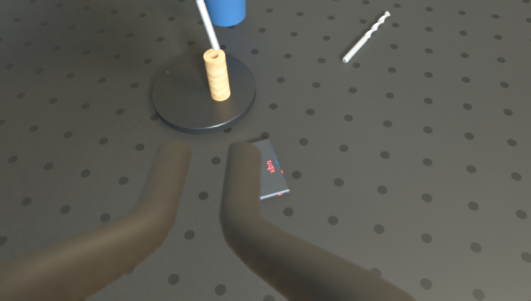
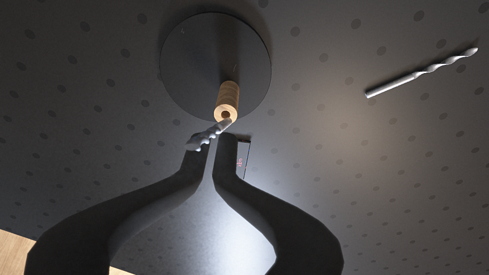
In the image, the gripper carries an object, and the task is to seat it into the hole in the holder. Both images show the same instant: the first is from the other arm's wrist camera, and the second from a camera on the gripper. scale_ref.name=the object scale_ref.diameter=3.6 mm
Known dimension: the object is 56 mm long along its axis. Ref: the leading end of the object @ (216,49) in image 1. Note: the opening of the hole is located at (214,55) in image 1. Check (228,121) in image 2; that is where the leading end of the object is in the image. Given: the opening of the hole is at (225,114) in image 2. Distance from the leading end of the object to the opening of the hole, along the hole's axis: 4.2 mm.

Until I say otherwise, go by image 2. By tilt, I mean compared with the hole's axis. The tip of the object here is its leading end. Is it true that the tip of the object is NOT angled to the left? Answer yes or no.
yes
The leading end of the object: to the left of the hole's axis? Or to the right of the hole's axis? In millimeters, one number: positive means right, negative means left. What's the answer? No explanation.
1.6
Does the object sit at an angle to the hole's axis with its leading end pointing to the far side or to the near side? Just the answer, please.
far side
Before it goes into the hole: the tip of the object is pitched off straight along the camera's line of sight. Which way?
Away from the lens
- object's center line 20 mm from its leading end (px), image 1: (202,9)
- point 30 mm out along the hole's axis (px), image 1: (205,4)
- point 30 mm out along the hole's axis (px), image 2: (218,155)
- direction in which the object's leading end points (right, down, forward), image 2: [0.07, -0.17, 0.98]
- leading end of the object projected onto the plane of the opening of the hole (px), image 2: (228,116)
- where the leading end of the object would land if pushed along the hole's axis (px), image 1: (217,55)
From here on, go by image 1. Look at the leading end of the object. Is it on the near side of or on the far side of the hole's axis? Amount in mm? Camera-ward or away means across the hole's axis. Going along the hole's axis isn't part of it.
near side, 0.6 mm
